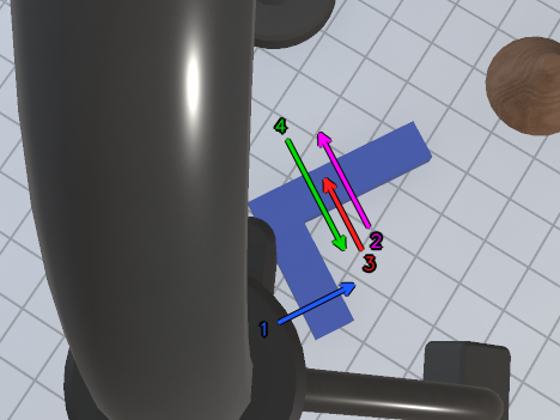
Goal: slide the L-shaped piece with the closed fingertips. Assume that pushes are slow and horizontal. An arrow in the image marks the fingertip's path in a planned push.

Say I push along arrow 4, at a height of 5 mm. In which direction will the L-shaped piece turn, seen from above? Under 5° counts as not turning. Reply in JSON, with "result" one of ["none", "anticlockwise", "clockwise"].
{"result": "none"}
